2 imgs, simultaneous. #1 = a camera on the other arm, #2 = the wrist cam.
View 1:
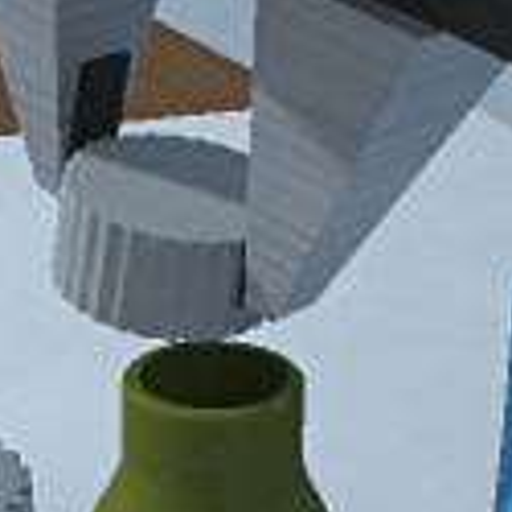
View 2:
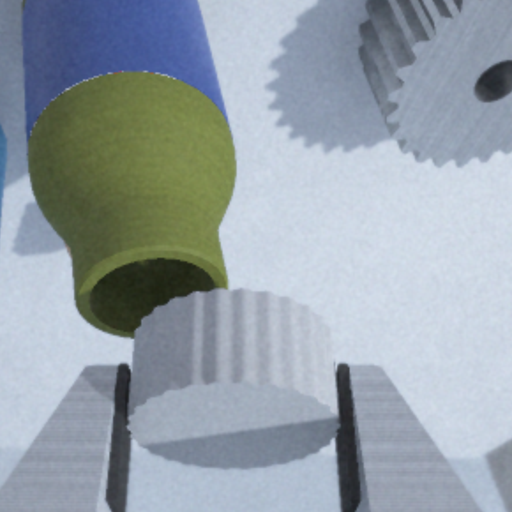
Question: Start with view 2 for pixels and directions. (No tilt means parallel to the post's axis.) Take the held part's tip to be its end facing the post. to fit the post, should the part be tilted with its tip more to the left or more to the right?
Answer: left

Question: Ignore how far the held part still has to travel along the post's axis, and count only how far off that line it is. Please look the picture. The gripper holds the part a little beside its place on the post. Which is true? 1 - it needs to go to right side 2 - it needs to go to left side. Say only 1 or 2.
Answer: 2

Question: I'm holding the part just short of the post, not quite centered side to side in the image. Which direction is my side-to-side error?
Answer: Rightward.

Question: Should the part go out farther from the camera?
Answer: No
